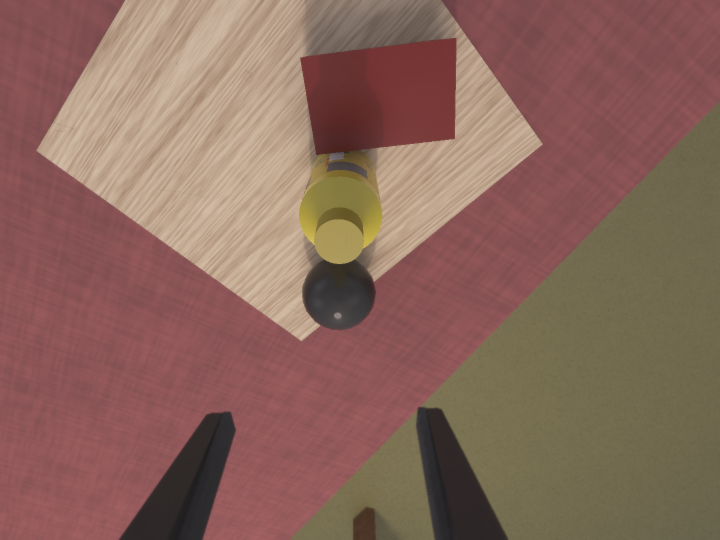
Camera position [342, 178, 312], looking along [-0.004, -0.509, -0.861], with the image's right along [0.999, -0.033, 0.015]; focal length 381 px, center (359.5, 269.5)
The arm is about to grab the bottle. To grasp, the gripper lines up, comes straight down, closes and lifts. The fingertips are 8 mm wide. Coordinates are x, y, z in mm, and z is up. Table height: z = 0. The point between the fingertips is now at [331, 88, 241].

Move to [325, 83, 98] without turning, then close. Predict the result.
It's held firmly, and lifts cleanly.
